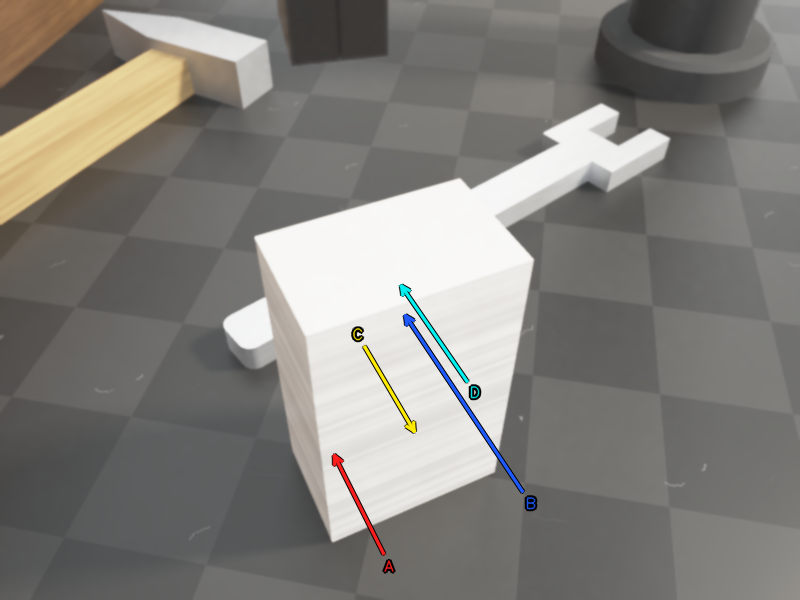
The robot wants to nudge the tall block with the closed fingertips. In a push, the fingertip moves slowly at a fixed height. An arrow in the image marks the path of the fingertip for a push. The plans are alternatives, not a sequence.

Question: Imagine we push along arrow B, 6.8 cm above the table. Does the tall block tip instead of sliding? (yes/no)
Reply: yes

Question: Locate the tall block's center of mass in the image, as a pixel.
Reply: [392, 371]

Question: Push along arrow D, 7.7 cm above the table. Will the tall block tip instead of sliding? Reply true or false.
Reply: true
